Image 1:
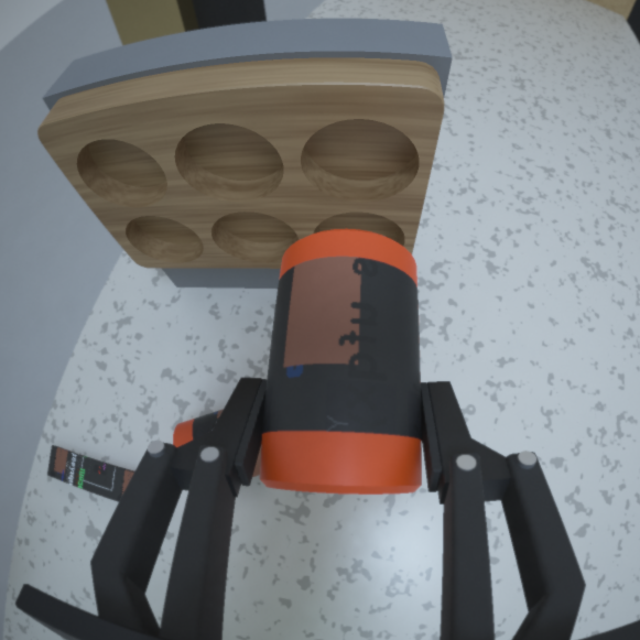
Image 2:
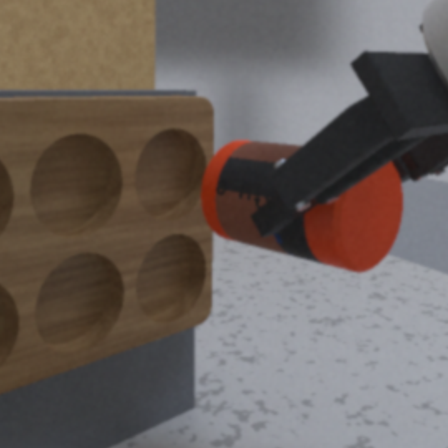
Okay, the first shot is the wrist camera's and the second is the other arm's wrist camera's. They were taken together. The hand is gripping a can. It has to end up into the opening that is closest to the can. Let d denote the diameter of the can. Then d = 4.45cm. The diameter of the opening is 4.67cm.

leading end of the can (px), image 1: (349, 265)
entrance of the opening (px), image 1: (359, 164)
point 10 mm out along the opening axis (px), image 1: (358, 183)
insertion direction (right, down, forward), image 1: [0.01, -0.91, 0.41]
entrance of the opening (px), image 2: (172, 174)
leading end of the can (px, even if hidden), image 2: (235, 189)
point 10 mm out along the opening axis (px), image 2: (186, 177)
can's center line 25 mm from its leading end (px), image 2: (277, 197)
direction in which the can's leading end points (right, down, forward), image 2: [-0.68, -0.12, 0.72]
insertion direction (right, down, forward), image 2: [-0.69, -0.12, 0.71]
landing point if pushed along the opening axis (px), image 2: (169, 177)
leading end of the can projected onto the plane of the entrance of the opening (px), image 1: (354, 166)
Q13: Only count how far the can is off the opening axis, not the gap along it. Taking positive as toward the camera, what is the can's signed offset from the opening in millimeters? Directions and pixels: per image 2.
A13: +2 mm
